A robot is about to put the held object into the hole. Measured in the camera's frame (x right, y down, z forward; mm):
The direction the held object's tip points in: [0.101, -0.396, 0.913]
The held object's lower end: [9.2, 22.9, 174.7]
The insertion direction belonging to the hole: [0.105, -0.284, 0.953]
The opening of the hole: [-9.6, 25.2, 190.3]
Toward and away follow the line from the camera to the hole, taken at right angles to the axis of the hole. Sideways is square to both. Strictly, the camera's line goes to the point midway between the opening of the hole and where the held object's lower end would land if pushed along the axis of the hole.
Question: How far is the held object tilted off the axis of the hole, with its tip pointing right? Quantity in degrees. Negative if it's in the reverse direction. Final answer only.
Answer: -2
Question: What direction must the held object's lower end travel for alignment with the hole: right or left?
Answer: left
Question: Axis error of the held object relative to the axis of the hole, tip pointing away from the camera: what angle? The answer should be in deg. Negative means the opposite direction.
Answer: -7
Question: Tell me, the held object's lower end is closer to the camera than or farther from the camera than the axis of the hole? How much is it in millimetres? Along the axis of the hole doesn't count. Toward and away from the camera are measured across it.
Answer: 11.1 mm closer
